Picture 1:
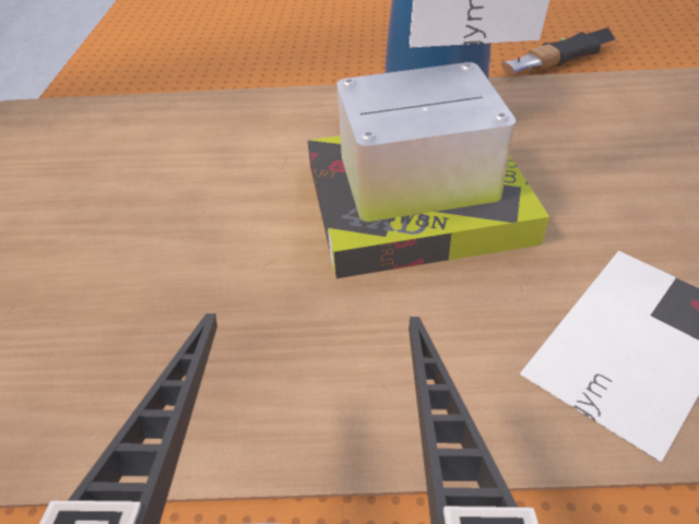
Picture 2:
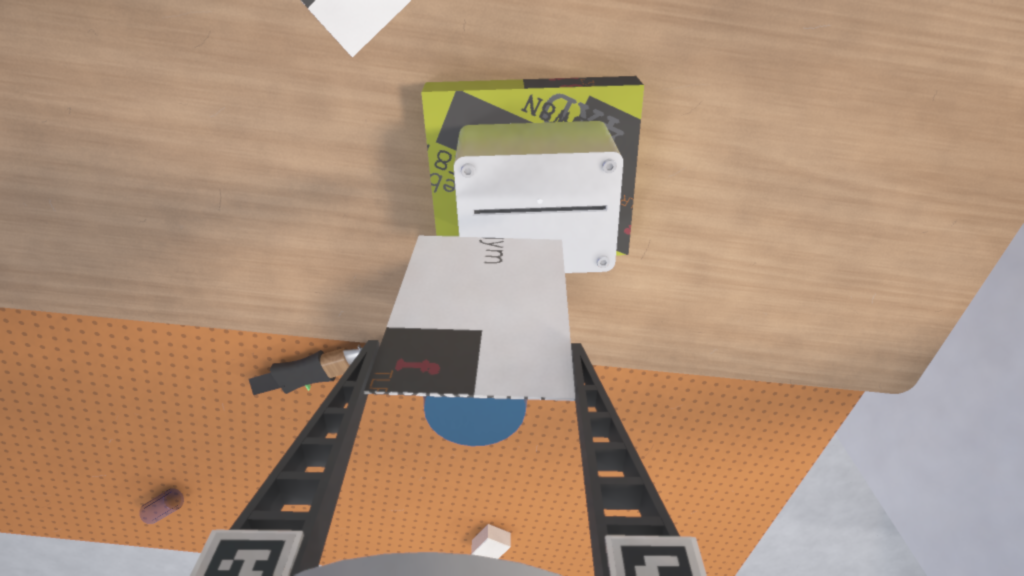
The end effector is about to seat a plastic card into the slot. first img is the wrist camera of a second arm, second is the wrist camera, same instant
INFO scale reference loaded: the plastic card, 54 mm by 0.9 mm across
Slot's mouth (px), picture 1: (422, 104)
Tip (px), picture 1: (475, 43)
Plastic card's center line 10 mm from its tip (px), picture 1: (479, 18)
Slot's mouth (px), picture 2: (539, 210)
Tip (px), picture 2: (490, 238)
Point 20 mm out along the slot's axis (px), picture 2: (543, 232)
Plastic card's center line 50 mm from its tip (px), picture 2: (480, 315)
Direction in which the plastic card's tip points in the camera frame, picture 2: [0.03, -0.54, 0.84]
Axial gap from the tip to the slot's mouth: 25.5 mm
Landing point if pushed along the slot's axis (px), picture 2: (490, 209)
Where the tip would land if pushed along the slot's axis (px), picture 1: (468, 99)
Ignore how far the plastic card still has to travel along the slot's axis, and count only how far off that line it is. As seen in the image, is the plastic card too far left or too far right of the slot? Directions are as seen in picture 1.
Too far right
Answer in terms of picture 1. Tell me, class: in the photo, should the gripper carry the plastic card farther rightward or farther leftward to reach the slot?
It should carry it farther leftward.
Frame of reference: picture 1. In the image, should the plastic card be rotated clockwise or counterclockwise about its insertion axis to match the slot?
counterclockwise
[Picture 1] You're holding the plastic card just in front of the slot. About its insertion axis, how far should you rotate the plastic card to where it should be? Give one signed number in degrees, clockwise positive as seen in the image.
-2°
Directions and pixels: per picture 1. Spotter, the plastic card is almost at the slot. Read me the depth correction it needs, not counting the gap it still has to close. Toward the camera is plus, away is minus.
+5.8 mm
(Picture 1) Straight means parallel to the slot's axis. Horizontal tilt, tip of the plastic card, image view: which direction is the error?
Left
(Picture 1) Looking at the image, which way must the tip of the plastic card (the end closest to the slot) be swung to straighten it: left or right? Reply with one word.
right
